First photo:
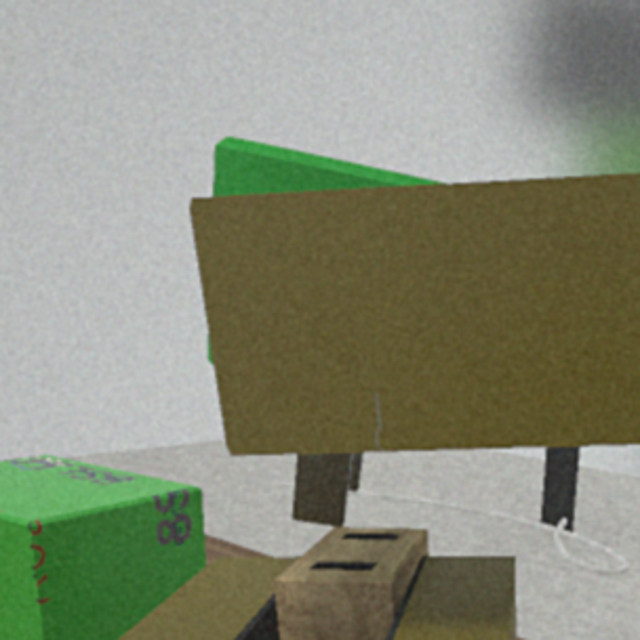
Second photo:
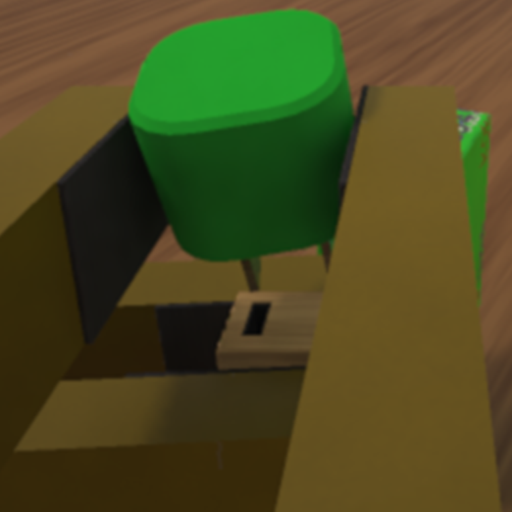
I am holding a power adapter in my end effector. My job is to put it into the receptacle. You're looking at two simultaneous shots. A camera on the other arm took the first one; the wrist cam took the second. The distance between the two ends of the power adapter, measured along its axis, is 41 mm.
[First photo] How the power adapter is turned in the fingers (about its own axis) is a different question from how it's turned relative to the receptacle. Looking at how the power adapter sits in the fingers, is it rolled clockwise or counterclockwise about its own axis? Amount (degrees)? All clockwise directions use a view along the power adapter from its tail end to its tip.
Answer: counterclockwise, 8.8°
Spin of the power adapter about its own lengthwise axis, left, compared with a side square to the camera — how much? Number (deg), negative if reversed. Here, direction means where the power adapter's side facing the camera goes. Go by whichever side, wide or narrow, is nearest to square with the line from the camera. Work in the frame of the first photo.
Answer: 8.1
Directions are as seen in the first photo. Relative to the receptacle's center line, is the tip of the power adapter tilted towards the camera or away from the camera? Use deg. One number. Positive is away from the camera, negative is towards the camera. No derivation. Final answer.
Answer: 8.9
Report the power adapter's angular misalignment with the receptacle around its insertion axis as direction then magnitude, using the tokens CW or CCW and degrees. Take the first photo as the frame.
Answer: CCW 8.2
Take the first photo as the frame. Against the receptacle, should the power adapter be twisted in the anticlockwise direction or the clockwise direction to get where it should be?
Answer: clockwise
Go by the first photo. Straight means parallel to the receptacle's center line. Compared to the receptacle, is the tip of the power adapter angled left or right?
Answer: Left.
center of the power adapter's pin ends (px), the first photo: (327, 504)
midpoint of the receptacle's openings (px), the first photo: (358, 550)
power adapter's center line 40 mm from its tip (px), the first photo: (361, 180)
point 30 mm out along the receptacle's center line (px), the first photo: (342, 321)
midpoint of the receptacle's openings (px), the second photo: (295, 318)
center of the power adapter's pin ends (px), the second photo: (294, 271)
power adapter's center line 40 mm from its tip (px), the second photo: (240, 68)
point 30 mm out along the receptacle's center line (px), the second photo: (283, 154)
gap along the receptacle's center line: 6.5 mm
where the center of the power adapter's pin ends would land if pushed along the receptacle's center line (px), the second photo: (296, 304)
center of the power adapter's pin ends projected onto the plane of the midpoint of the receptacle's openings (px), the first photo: (331, 550)
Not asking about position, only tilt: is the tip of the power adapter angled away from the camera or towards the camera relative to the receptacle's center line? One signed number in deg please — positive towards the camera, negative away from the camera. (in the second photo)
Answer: -10.6
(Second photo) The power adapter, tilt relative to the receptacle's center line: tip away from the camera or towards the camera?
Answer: away
